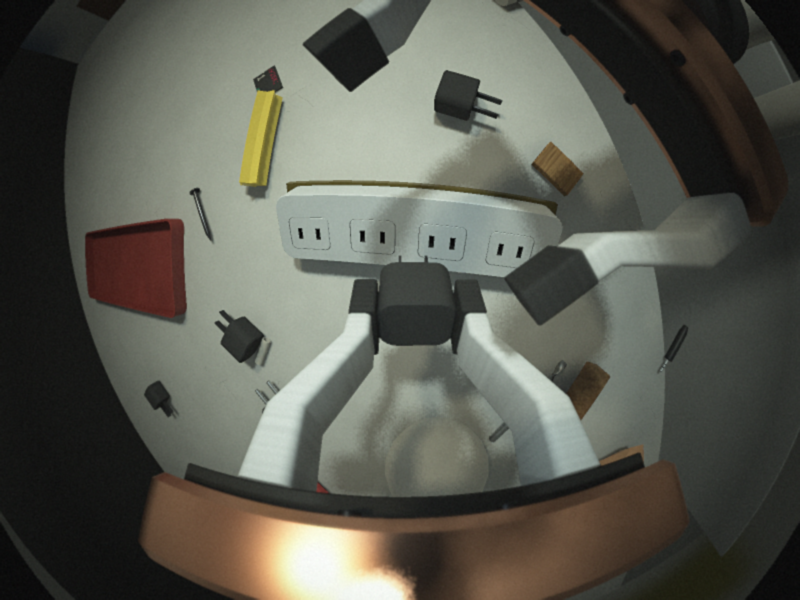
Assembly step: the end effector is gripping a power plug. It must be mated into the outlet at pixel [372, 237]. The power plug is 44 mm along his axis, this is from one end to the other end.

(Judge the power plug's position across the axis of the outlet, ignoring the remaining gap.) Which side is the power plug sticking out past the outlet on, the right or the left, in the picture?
right

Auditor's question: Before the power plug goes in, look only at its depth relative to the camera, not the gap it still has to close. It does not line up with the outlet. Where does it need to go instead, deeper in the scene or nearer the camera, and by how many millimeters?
Deeper in the scene, 13 mm

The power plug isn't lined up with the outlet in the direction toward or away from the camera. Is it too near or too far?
Too near

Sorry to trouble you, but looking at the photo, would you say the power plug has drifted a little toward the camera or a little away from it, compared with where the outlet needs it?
toward

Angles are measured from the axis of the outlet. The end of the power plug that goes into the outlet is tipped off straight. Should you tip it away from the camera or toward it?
away

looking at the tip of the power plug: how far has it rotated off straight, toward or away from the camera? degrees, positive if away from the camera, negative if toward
-4°

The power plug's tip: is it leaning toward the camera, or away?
toward

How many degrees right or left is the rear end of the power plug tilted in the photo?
10° right.
